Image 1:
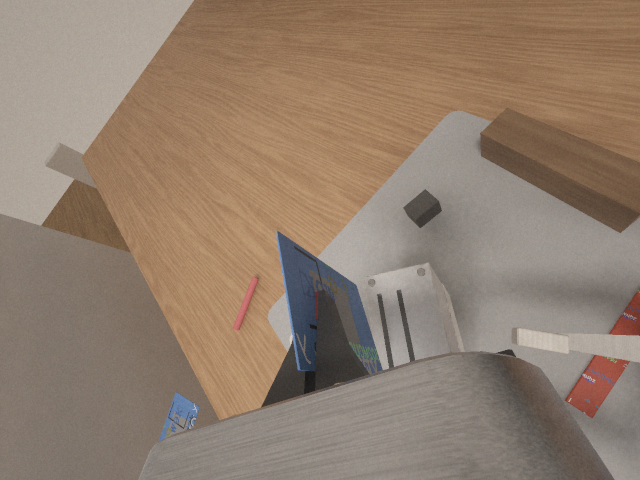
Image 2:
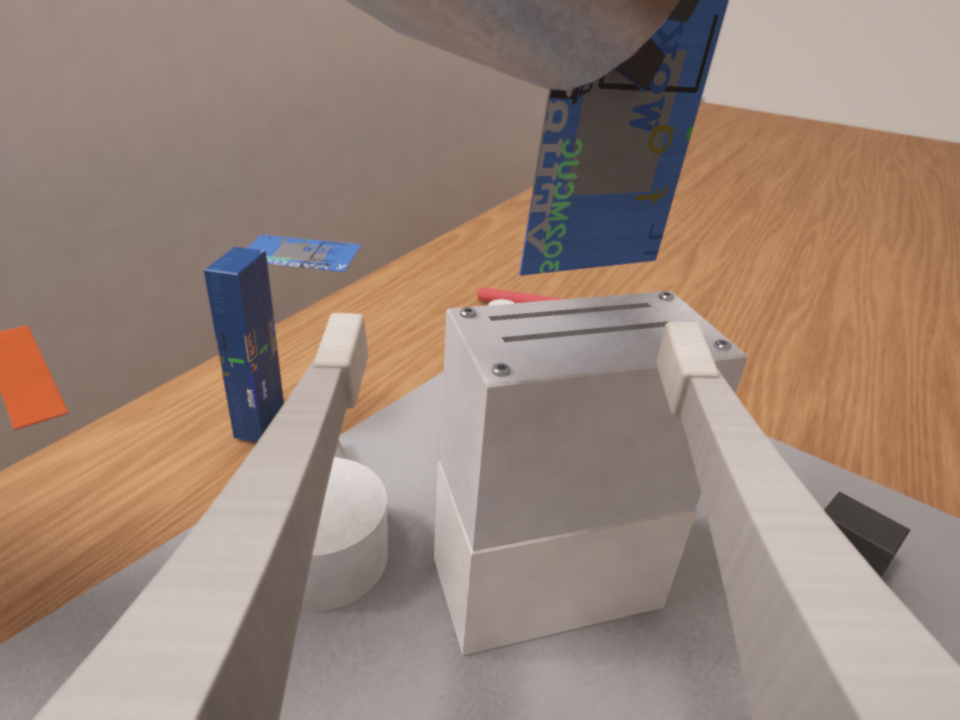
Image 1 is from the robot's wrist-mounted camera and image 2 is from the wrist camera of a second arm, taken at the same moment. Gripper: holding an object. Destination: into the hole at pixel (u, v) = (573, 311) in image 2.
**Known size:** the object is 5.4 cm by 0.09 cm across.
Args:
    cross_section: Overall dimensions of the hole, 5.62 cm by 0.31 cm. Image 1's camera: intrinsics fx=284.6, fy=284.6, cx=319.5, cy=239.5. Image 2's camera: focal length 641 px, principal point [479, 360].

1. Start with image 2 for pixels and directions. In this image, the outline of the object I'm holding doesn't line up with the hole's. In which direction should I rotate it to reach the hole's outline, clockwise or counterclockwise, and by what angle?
Clockwise, 11°.

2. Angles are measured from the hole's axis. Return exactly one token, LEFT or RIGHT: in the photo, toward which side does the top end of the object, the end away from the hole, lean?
RIGHT

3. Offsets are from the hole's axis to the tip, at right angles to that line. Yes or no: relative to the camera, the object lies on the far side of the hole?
Yes

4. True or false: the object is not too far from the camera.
False

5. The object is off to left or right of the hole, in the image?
Right
